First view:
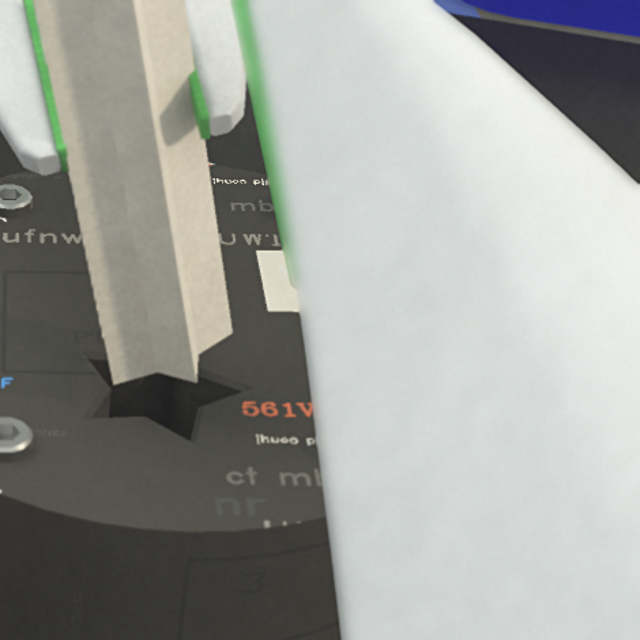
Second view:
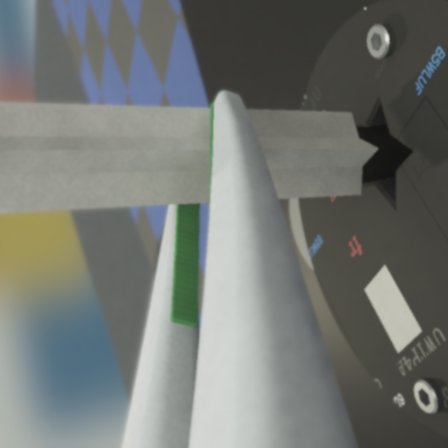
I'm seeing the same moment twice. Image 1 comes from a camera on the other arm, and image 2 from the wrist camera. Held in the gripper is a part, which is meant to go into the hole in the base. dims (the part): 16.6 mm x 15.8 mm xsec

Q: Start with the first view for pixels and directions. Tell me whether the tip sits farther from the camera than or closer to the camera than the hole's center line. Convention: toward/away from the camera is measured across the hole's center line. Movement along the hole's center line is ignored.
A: closer
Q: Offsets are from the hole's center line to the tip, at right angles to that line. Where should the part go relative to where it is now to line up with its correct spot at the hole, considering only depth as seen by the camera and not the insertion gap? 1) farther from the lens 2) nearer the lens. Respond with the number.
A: 1
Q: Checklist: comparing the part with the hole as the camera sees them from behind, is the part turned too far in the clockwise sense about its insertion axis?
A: No
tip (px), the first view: (163, 348)
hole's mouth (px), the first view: (158, 385)
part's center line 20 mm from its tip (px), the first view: (139, 211)
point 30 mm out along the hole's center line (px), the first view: (179, 177)
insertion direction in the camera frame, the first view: [-0.01, 0.76, 0.65]
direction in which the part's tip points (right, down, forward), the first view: [0.21, 0.74, 0.64]
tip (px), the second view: (346, 155)
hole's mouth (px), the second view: (376, 154)
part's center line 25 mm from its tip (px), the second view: (245, 156)
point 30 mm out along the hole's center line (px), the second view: (244, 177)
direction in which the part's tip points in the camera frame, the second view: [0.86, -0.01, 0.52]
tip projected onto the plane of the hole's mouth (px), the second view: (373, 150)
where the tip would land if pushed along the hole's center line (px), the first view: (159, 390)
